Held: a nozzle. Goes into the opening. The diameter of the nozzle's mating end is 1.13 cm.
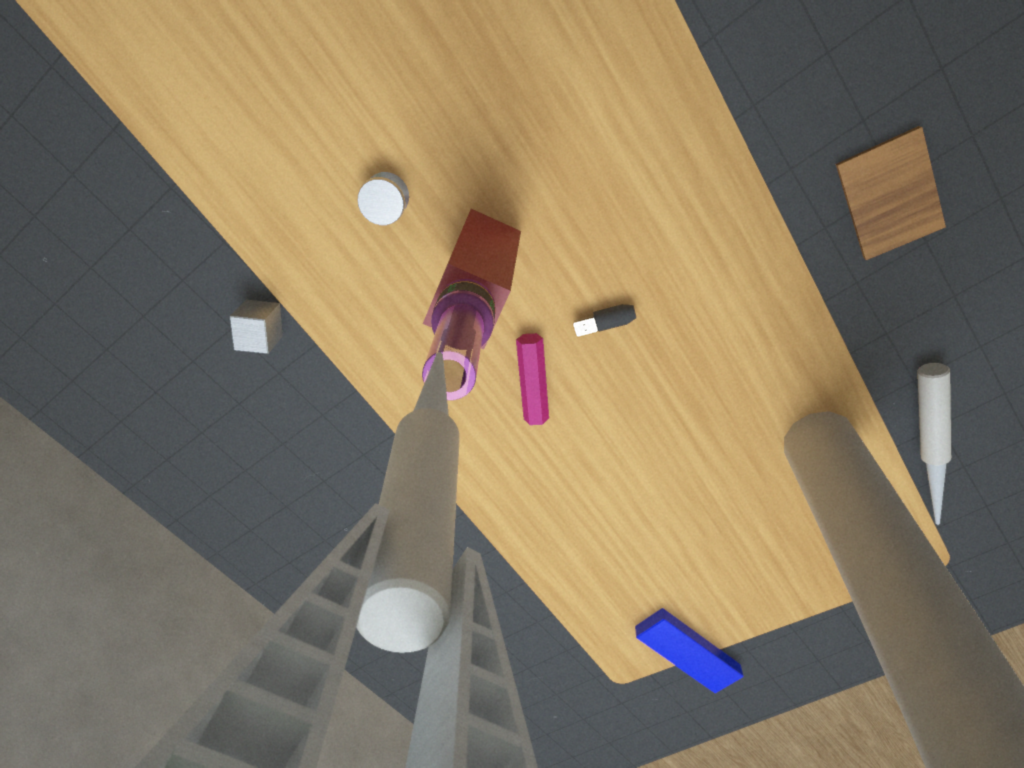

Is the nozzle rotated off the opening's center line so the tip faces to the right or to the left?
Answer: Left

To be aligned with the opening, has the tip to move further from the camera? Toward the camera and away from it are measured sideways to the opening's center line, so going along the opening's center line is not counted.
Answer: Yes

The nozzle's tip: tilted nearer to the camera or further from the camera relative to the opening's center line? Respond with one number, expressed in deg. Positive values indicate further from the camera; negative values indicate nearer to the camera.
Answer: -1

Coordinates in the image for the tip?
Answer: (439, 355)

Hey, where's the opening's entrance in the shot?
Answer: (449, 376)

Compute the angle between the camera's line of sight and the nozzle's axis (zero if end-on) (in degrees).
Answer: 22 deg

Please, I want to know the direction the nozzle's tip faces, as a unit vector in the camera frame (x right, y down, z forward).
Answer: [-0.04, -0.41, 0.91]

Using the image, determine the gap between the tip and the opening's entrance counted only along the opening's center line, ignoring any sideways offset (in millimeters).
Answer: 6.2 mm

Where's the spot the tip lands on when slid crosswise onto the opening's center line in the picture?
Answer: (447, 383)

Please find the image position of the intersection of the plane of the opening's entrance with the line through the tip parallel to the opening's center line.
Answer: (441, 348)

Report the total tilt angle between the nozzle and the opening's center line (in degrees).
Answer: 3 deg
